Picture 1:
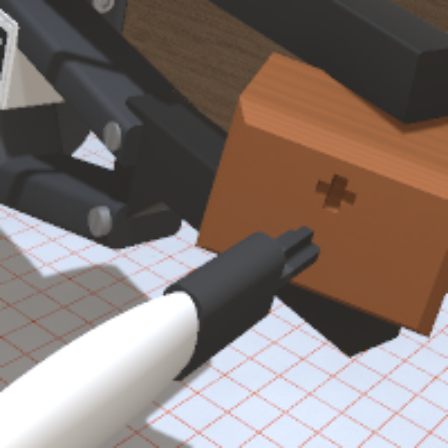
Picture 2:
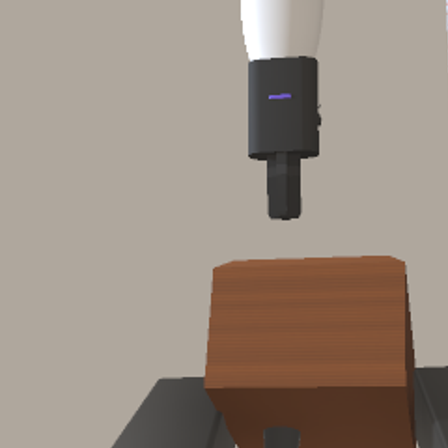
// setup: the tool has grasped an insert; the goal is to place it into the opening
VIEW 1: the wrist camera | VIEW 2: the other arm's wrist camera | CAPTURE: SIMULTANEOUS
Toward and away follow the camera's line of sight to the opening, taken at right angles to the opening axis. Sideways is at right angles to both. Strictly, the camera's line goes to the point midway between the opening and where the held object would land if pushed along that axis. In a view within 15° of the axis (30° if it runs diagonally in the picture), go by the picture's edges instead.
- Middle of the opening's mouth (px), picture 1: (335, 193)
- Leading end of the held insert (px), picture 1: (305, 243)
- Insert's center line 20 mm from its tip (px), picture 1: (174, 334)
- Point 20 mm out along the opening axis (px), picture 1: (289, 299)
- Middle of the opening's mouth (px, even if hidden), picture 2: (287, 307)
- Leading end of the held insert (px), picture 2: (284, 218)
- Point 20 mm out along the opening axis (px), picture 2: (294, 166)
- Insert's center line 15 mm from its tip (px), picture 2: (283, 100)
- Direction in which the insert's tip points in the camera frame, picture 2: [0.01, 1.00, -0.08]
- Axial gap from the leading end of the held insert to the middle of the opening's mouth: 0.012 m
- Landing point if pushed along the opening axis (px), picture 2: (280, 304)
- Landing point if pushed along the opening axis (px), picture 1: (332, 185)

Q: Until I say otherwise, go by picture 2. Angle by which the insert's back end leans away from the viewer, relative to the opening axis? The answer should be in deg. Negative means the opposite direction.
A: -20

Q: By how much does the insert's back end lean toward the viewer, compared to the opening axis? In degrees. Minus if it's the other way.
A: +20

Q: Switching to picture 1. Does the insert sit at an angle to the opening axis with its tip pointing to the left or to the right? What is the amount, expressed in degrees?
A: 21° right

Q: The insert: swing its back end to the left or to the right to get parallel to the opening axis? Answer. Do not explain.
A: Right
